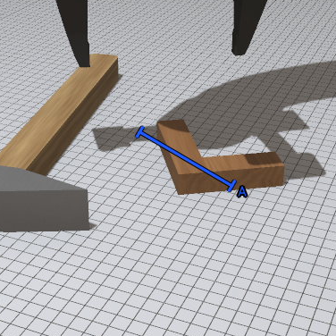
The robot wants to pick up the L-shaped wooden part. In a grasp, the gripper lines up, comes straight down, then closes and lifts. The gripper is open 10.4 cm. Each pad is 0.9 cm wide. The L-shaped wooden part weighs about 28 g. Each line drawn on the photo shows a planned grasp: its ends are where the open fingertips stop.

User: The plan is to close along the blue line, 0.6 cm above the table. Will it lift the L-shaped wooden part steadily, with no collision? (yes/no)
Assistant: no
